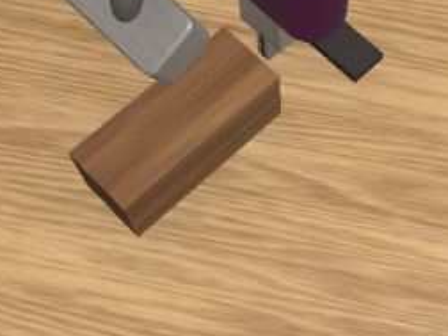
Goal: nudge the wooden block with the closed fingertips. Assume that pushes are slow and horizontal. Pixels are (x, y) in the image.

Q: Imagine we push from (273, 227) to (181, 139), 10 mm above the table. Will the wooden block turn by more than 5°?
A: No.
